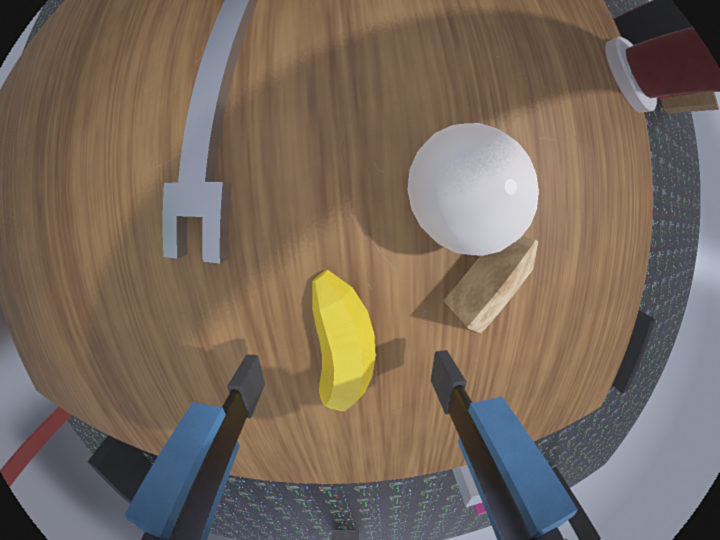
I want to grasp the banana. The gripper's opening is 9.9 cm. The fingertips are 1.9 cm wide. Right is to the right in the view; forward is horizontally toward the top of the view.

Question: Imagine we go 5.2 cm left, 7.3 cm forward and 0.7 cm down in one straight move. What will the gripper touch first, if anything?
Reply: Nothing
